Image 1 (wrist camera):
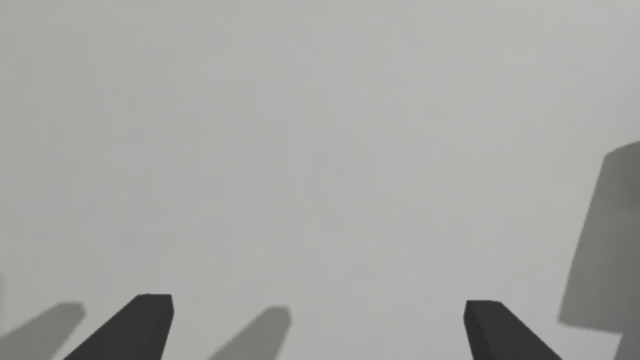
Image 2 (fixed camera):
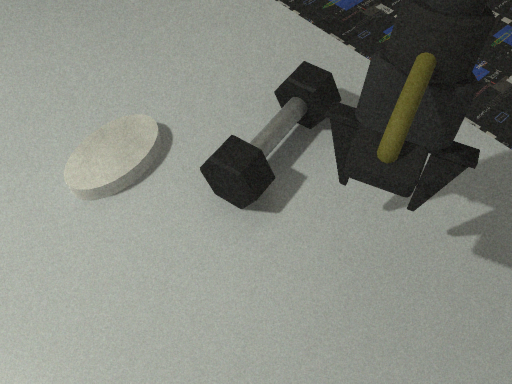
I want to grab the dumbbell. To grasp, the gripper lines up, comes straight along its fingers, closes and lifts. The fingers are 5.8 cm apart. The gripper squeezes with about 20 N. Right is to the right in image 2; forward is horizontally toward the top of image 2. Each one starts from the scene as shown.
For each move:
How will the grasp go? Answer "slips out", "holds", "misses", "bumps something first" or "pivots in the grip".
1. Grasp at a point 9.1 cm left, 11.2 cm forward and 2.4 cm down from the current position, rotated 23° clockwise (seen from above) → slips out
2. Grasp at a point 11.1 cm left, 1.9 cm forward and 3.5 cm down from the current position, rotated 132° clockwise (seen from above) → slips out
